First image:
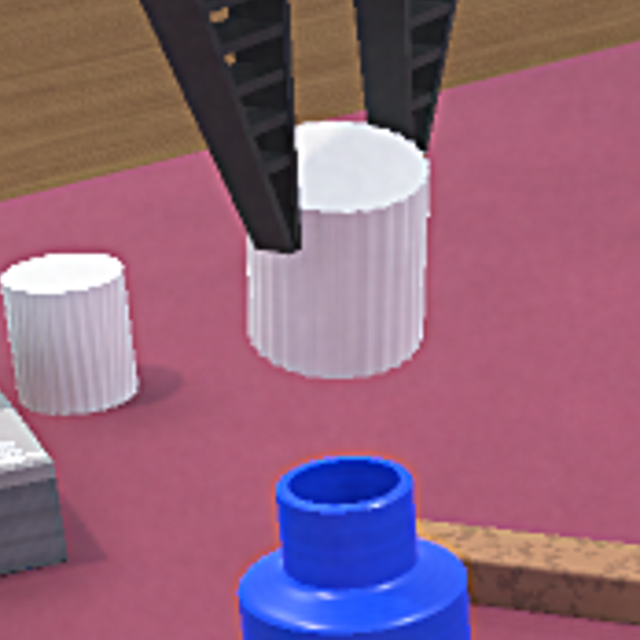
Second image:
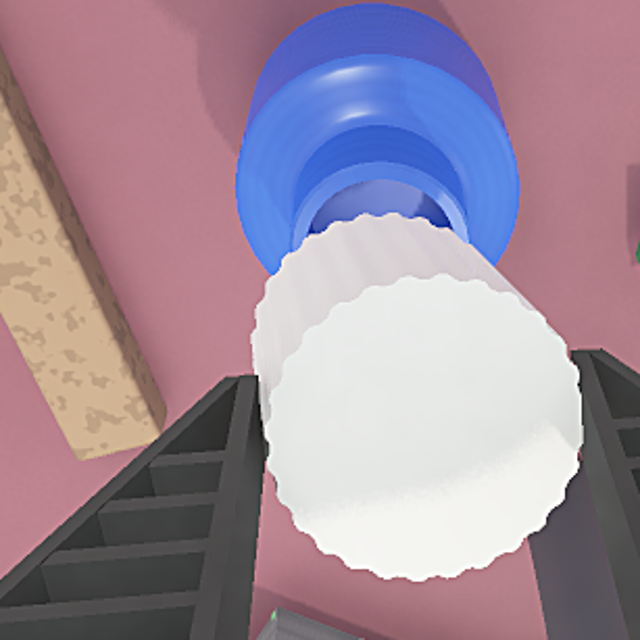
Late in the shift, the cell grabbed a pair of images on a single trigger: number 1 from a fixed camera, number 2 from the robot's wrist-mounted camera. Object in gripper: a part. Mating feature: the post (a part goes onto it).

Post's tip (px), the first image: (344, 481)
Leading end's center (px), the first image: (336, 330)
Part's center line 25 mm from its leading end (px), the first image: (337, 183)
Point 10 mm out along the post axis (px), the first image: (339, 422)
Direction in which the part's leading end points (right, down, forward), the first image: [-0.05, 0.73, 0.68]
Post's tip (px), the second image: (381, 250)
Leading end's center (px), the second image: (384, 342)
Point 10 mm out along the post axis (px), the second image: (383, 286)
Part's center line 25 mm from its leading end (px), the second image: (424, 422)
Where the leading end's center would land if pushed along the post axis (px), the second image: (380, 244)
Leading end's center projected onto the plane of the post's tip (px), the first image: (348, 482)
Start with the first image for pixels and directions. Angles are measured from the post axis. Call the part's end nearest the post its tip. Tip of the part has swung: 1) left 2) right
1
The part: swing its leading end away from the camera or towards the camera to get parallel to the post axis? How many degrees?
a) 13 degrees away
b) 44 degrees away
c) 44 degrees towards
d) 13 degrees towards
d
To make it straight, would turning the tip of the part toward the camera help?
Yes
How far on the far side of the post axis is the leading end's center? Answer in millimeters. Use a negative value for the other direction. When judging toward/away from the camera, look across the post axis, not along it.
-0.5
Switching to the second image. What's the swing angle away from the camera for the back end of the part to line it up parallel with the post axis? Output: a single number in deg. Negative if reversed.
12
